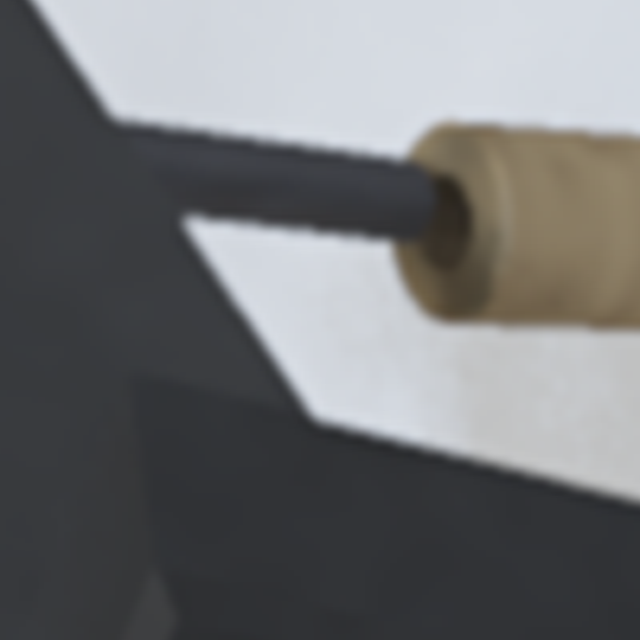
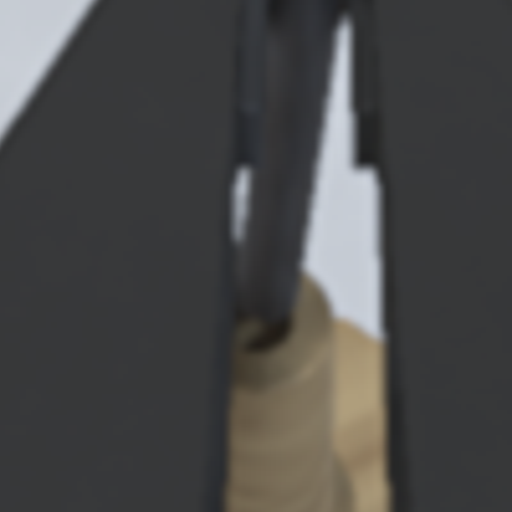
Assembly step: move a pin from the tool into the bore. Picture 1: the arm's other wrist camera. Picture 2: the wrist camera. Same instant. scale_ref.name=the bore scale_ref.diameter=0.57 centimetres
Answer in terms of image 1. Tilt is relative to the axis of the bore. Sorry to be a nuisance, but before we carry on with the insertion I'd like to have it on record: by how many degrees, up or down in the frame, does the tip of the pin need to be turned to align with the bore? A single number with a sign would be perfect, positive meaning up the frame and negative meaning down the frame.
+3°
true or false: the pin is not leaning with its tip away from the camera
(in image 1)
false
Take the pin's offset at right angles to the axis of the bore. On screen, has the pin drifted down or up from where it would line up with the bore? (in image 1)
Up
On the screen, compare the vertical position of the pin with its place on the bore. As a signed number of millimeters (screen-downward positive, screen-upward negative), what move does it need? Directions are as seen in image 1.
+1 mm
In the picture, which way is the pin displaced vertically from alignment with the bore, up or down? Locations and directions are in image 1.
Up
